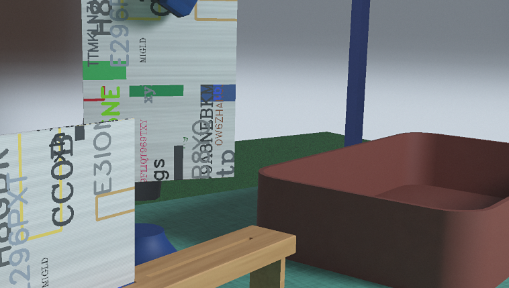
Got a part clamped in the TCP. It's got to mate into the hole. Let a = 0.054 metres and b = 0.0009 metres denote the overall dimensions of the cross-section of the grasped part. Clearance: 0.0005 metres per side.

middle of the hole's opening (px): (204, 255)
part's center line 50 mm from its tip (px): (161, 40)
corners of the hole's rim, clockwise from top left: (146, 275), (248, 237), (252, 238), (151, 276)
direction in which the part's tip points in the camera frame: [-0.03, 0.98, 0.19]
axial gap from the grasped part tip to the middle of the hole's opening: 23.1 mm
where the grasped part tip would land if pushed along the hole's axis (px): (161, 242)
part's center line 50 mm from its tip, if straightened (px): (162, 40)
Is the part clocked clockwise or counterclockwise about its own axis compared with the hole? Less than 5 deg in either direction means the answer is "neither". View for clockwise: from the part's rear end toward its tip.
clockwise
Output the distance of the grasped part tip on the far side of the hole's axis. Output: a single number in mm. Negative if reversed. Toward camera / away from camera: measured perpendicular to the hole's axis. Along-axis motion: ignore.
+14.8
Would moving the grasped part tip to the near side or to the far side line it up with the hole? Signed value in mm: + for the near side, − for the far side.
+14.8
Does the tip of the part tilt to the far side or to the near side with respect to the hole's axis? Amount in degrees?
far side, 0.8 deg
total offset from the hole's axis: 21.3 mm
